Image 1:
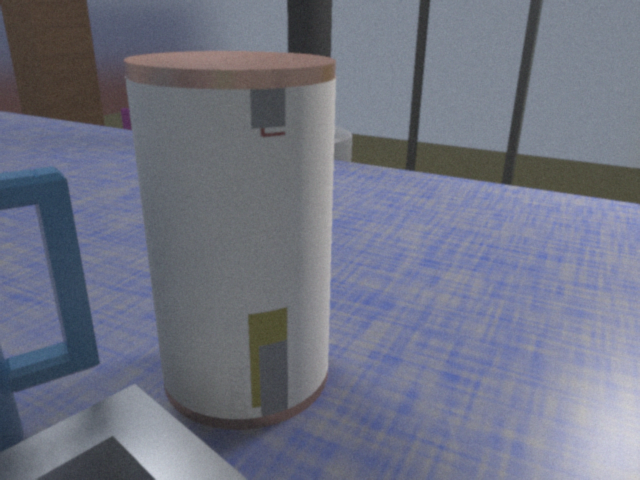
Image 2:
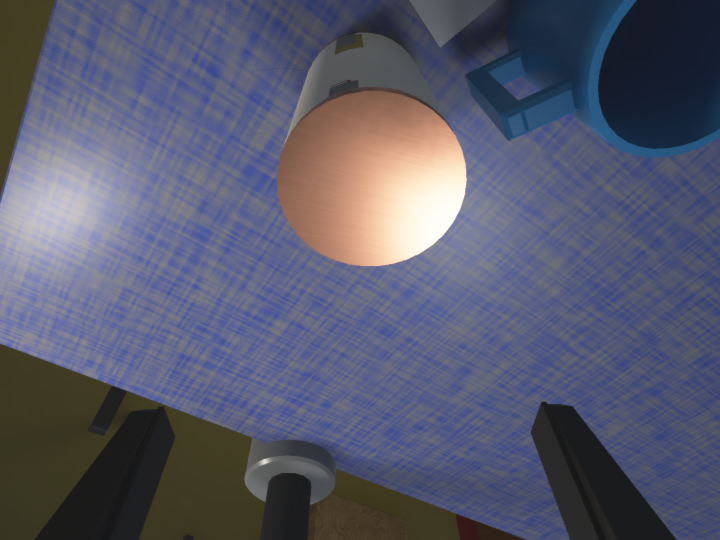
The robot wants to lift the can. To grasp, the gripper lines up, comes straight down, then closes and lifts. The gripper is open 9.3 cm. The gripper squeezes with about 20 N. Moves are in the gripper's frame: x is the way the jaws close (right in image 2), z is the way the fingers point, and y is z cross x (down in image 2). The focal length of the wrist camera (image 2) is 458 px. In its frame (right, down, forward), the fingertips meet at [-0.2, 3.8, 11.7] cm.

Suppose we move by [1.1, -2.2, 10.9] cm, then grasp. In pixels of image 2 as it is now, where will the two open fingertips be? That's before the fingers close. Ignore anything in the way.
[267, 169] and [487, 168]

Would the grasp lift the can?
Yes

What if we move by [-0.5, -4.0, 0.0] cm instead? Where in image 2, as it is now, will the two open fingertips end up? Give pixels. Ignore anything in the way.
[99, 296] and [555, 292]
